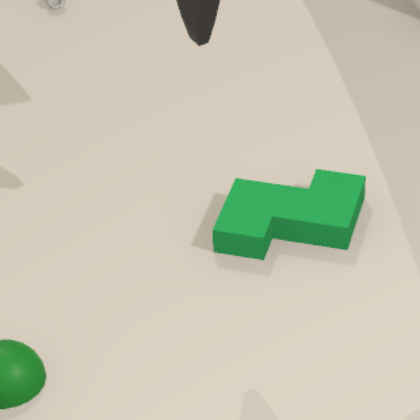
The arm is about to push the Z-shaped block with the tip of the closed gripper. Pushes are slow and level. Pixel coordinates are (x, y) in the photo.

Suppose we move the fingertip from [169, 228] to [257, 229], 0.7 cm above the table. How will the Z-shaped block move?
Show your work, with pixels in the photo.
In the photo, it goes mostly right.
The center of mass is at [290, 213].
The push's line passes below the center of mass.
Pushing right, below the center of mass, turns it counterclockwise.
Answer: It slides, and turns counterclockwise by about 15° (seen from above).
